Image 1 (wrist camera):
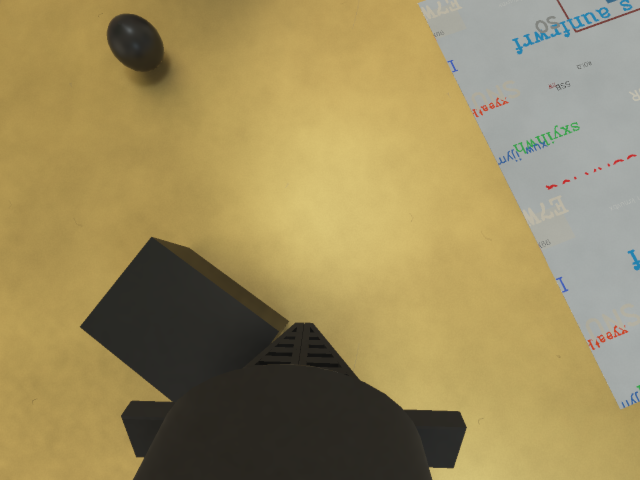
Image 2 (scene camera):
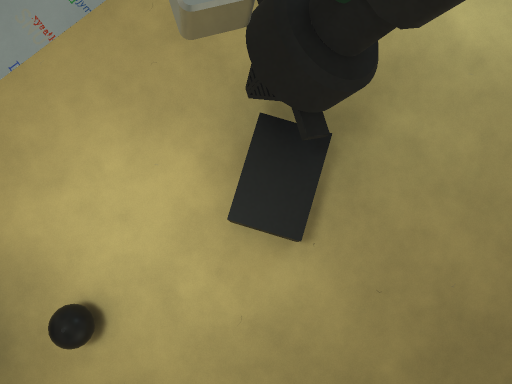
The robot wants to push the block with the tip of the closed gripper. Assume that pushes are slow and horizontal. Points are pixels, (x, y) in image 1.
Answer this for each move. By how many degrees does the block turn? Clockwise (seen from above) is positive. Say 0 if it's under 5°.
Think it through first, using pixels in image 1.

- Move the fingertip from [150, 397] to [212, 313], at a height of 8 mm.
Center of mass: [197, 323]
The line of the push goes through the center of mass.
That leaves almost no lever to turn it.
Answer: 0
